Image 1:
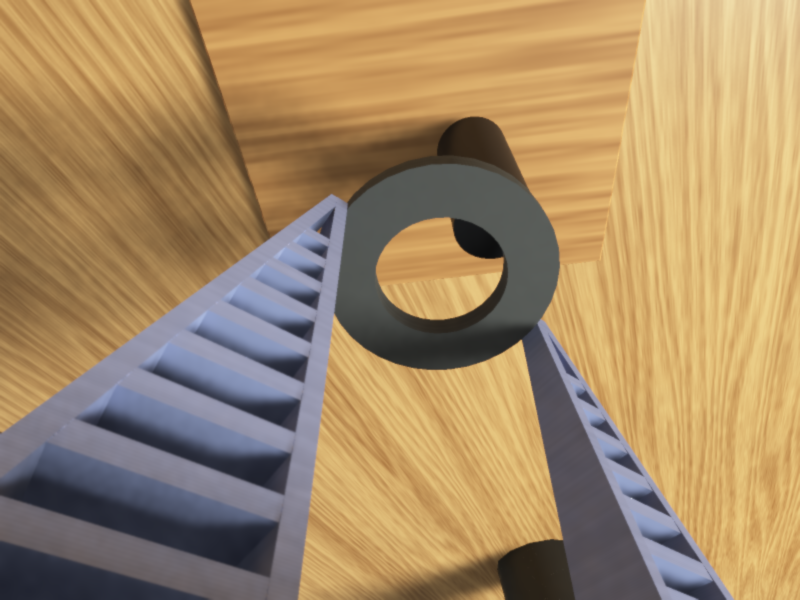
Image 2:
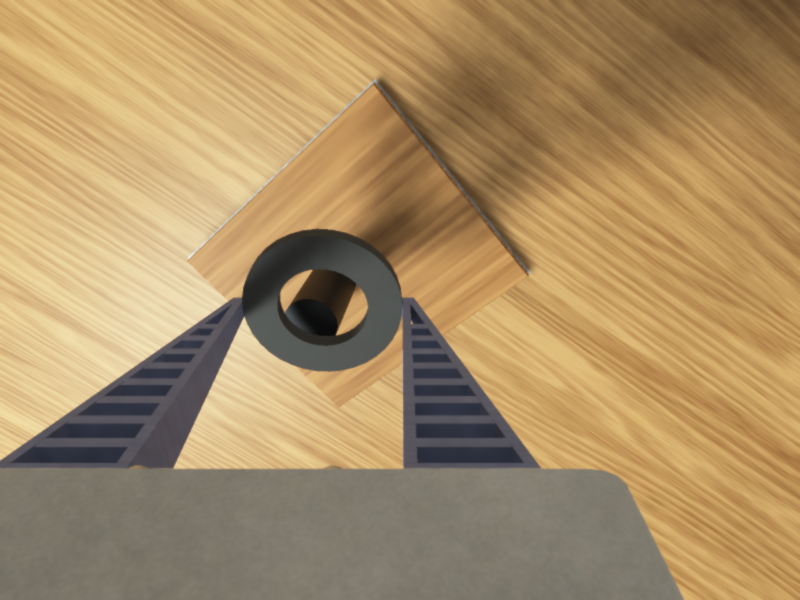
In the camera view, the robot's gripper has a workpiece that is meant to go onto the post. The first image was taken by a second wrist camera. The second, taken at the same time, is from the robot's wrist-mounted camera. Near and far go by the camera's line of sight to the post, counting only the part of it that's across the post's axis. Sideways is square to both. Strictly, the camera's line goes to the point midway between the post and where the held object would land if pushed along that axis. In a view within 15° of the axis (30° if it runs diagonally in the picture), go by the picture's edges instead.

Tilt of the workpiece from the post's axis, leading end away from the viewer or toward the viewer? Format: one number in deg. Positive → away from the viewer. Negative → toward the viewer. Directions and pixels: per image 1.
9.1

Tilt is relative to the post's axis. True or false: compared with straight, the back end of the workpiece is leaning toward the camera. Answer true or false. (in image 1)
true

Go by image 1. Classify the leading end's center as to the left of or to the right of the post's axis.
left

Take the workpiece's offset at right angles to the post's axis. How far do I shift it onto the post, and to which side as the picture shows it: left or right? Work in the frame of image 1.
17 mm to the right

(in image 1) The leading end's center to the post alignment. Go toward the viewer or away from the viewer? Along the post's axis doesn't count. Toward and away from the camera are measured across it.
toward

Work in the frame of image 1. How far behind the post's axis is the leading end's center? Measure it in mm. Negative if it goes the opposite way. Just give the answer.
3
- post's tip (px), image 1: (495, 224)
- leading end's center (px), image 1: (439, 267)
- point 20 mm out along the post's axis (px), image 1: (511, 270)
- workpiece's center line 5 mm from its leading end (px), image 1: (440, 276)
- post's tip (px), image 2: (310, 324)
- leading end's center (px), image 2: (324, 300)
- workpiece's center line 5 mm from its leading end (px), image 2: (323, 307)
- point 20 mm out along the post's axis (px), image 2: (297, 348)
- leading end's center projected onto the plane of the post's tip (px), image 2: (329, 291)
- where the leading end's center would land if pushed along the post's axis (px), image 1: (436, 249)

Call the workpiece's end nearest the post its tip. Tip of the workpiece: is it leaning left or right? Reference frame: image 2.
Left.

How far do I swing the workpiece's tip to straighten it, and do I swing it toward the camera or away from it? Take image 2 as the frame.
2.5°, away from the camera

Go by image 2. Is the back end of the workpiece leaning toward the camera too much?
No
